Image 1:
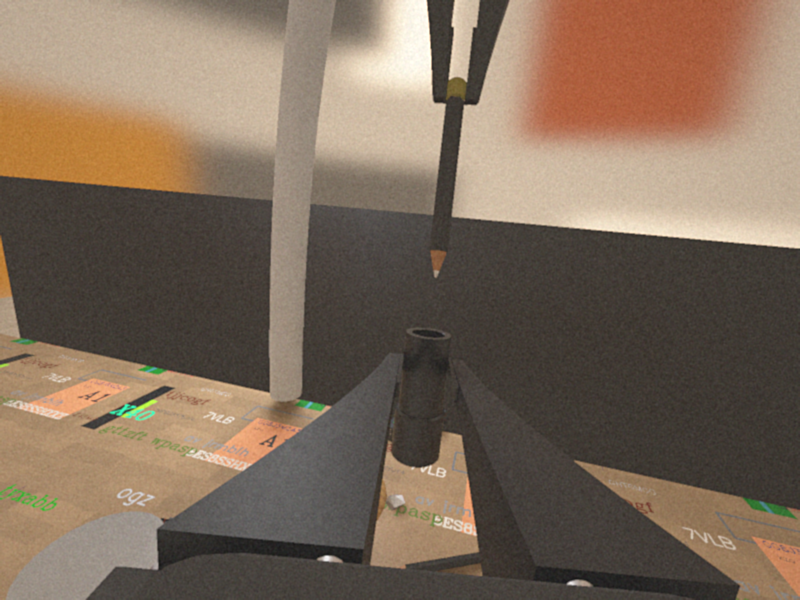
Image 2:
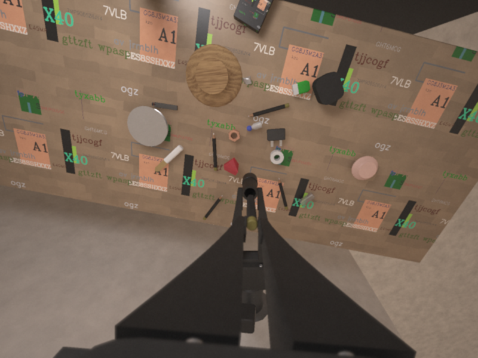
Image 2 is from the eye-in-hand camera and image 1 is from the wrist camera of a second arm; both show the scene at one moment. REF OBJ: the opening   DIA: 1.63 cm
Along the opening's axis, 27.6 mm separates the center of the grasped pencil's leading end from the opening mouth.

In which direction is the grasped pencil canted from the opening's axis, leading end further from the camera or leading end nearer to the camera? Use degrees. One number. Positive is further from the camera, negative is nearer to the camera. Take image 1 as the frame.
-8
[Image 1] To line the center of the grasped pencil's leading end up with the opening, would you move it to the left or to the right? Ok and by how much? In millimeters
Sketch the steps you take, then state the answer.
Leading end at (435, 277), opening at (428, 333)
Gap along the axis ≈ 27.6 mm
Pushed straight in, it lands at (429, 329)
Its miss has a component of 0.4 px to the right
Scale that way ≈ 1.96 px/mm
Offset = 0.4 / 1.96 = 0.2 mm
Answer: 0.2 mm left
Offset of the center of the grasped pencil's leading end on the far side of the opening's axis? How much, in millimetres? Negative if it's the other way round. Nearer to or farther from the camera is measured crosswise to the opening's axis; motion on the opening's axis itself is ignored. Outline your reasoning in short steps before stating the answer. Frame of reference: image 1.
Image 1: leading end at (435, 277), opening at (428, 333)
Image 2: leading end at (250, 195), opening at (250, 193)
Let g be the gap along the axis, d the offset away from image 1's camera, and s the offset to the right in image 1
s ≈ 0.2 mm
In image 1 it looks 28.7 mm out along the axis: 0.97 g + 0.23 d = 28.7
In image 2 it looks 2.8 mm out along the axis: 0.37 g - 0.93 d + 0.06 s = 2.8
Solving: g = 27.7 mm, d = 8.0 mm
Answer: 8.0
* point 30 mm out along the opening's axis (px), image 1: (435, 273)
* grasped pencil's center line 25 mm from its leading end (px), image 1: (441, 228)
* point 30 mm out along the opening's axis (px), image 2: (250, 201)
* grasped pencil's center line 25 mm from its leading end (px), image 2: (250, 200)
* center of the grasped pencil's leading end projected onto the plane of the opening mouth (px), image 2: (250, 188)
